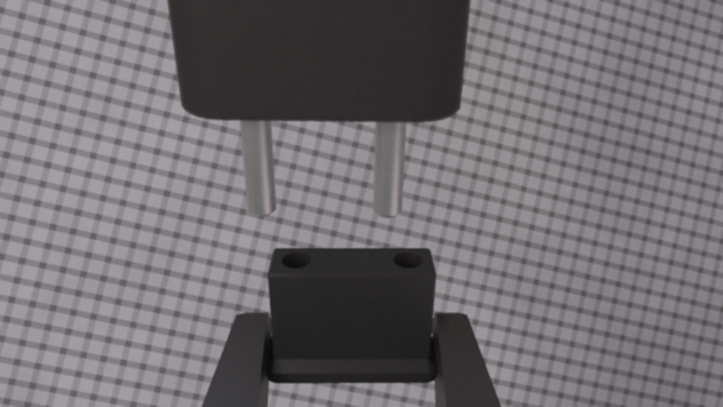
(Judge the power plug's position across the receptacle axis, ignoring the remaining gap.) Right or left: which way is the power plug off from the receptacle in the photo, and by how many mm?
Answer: Left, 4.3 mm
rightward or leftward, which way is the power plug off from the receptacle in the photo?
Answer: leftward
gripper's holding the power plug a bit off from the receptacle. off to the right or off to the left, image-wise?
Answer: to the left
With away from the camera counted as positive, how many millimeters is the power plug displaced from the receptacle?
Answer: -5.2 mm
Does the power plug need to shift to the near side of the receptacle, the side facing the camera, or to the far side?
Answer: far
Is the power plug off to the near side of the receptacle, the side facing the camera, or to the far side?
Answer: near
